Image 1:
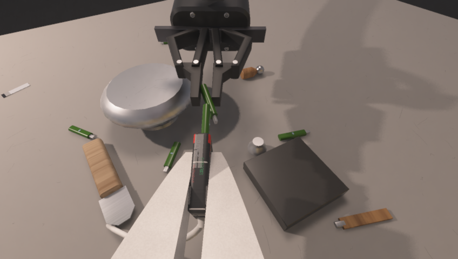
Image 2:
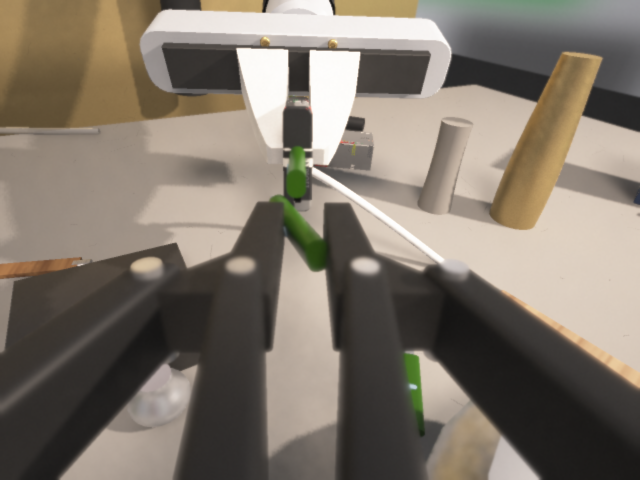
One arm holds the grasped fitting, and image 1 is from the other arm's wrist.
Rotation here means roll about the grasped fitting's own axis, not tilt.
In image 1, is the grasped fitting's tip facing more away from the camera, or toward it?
toward
